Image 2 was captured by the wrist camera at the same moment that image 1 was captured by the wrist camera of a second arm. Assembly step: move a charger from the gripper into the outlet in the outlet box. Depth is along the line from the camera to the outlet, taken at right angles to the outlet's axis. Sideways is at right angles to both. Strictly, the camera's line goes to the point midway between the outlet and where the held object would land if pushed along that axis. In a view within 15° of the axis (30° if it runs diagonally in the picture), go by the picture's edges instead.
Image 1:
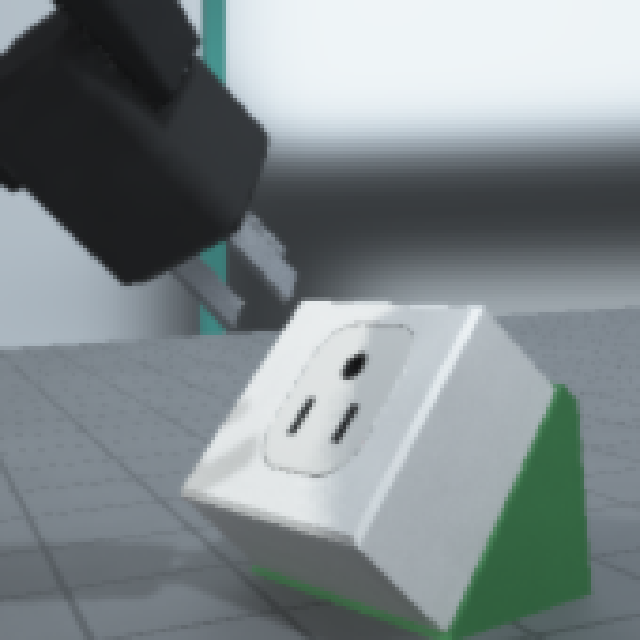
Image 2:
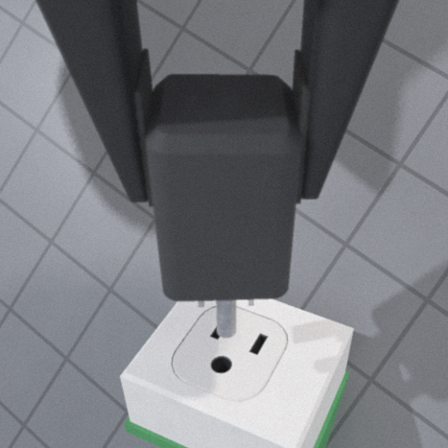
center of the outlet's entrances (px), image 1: [337, 394]
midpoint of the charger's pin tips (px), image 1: [269, 282]
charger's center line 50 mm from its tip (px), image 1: [78, 82]
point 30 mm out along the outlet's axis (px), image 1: [231, 284]
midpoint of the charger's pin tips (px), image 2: [226, 313]
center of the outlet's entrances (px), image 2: [231, 349]
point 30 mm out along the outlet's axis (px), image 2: [229, 275]
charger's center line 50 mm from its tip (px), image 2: [224, 147]
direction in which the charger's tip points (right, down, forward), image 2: [-0.05, 0.75, 0.66]
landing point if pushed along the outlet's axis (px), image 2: [227, 367]
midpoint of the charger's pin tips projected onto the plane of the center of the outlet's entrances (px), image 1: [347, 364]

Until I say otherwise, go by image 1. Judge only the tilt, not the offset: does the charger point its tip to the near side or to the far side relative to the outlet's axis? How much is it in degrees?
0°

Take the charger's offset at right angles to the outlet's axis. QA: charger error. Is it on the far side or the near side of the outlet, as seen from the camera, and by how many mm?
Far side, 4 mm

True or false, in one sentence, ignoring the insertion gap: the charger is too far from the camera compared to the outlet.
True, it is too far from the camera.

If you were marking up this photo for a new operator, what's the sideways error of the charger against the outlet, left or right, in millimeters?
Right, 5 mm

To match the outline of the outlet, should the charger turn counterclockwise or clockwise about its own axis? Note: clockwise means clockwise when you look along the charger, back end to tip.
clockwise

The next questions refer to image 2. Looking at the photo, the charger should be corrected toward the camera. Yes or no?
No

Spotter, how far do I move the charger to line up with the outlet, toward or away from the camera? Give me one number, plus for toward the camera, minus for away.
-6 mm

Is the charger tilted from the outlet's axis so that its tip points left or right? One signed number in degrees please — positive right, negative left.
0

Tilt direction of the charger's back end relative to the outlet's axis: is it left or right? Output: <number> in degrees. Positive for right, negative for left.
0
